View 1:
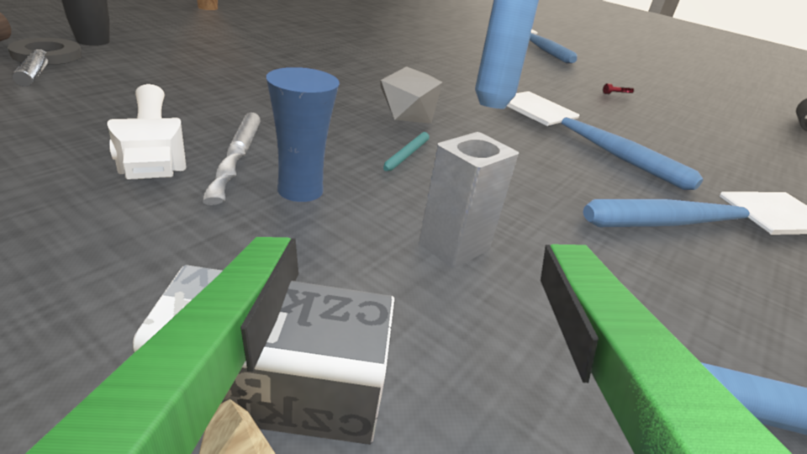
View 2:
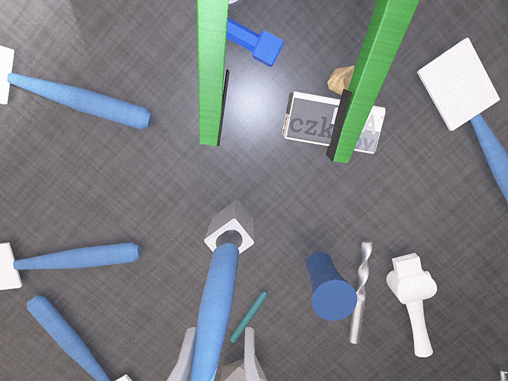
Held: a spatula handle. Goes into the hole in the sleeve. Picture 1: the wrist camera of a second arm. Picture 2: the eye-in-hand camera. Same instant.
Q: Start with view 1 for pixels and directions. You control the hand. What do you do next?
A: Tilt the spatula handle's back end 13 degrees closer to the camera, pivoting on its leading end. Twist it 14 degrees counterclockwise, as seen from its back end. Move the spatula handle 0.8 mm left and 2.5 mm farther from the camera. Then slide it straight in.
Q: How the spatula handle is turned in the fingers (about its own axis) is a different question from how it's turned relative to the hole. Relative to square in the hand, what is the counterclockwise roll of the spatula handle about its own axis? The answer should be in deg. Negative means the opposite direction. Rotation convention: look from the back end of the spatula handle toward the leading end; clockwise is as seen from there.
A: +24
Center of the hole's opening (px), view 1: [478, 148]
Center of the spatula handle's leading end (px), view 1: [492, 106]
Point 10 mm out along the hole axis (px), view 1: [486, 118]
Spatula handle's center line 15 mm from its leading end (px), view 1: [504, 52]
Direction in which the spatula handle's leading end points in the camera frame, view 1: [-0.16, 0.92, 0.35]
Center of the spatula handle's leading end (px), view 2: [227, 248]
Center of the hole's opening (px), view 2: [229, 241]
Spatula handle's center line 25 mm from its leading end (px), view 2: [220, 283]
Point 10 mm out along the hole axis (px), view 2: [227, 249]
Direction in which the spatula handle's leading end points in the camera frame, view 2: [0.05, -0.46, 0.89]
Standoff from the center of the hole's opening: 14.6 mm
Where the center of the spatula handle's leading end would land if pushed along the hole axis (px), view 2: [229, 236]
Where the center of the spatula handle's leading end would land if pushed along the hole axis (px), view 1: [480, 152]
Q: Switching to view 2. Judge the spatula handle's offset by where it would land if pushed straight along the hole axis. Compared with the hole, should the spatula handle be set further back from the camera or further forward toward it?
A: Further back
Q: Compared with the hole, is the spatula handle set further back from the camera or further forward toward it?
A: Further forward
